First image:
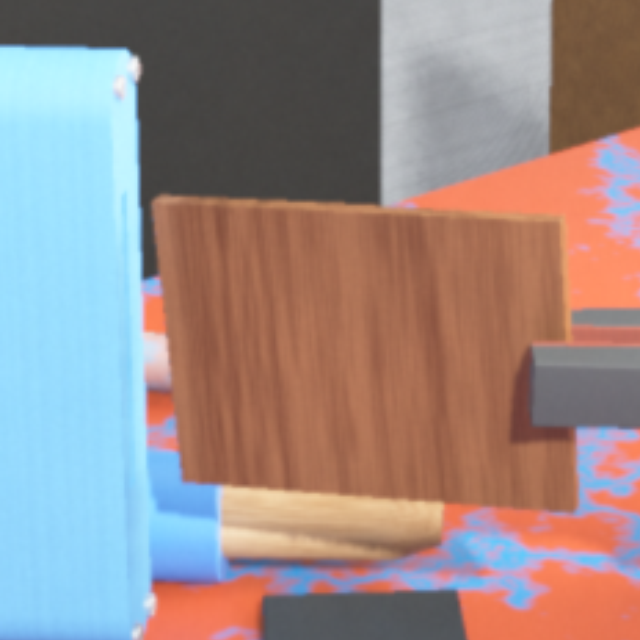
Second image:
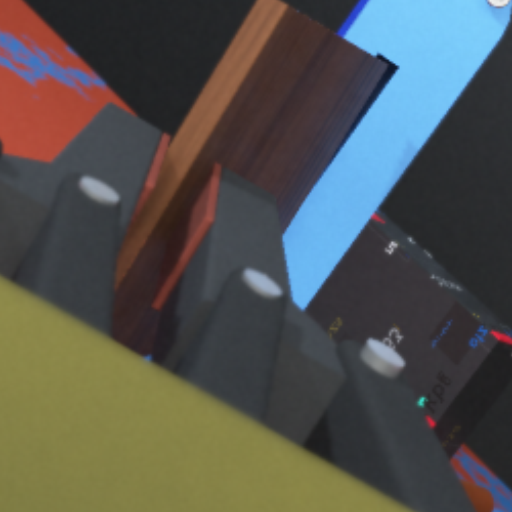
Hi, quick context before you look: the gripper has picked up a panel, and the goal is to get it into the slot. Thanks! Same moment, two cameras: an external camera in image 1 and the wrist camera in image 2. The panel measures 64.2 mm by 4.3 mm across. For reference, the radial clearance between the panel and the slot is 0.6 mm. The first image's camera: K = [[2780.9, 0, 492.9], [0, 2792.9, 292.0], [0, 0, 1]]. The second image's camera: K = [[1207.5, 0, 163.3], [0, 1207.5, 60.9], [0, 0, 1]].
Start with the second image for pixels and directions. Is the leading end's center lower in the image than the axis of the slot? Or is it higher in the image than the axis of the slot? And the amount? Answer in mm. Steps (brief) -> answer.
Leading end at (298, 190), slot at (301, 183)
Gap along the axis ≈ 8.9 mm
Pushed straight in, it lands at (301, 183)
Its miss has a component of 0.4 px toward the top of the picture
Scale that way ≈ 4.58 px/mm
Offset = 0.4 / 4.58 = 0.1 mm
=> higher, 0.1 mm
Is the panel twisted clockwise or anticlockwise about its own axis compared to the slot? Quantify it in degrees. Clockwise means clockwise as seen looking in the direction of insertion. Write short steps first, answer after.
Across its leading end, its midline runs from (219, 319) to (380, 59)
Matched to the slot, that would run from (211, 313) to (388, 65)
So it's rolled about 4° anticlockwise
=> anticlockwise, 4°
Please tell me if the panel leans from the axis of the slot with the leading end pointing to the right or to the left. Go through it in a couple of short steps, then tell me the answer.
Leading end at (298, 190)
50 mm back along its center line: (232, 192)
If it were straight, that would be at (279, 245)
The difference has a component of 48.8 px to the left
At about 5.91 px/mm, that's 48.8 / 5.91 = 8.3 mm
Its tail end leans asin(8.3 / 50) = 10° that way, so its leading end points to the right
=> right
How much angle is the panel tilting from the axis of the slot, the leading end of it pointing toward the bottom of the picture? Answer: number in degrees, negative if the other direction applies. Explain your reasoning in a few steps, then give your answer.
Leading end at (298, 190)
50 mm back along its center line: (232, 192)
If it were straight, that would be at (279, 245)
The difference has a component of 49.2 px toward the top of the picture
At about 5.83 px/mm, that's 49.2 / 5.83 = 8.4 mm
Its tail end leans asin(8.4 / 50) = 10° that way, so its leading end points toward the bottom of the picture
=> +10
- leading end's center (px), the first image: (170, 341)
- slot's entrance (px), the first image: (128, 340)
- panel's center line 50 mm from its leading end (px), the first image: (393, 355)
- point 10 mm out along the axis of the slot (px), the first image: (175, 342)
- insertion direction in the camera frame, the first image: [-1.00, -0.03, 0.05]
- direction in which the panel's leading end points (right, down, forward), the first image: [-0.96, -0.05, 0.28]
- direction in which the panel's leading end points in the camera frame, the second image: [0.33, 0.09, 0.94]
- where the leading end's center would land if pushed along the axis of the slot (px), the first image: (128, 340)
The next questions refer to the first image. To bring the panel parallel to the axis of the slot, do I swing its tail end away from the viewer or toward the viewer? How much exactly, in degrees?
away, 14°
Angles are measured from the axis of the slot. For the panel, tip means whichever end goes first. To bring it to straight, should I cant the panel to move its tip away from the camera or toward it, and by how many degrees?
Tip toward the camera, 14°
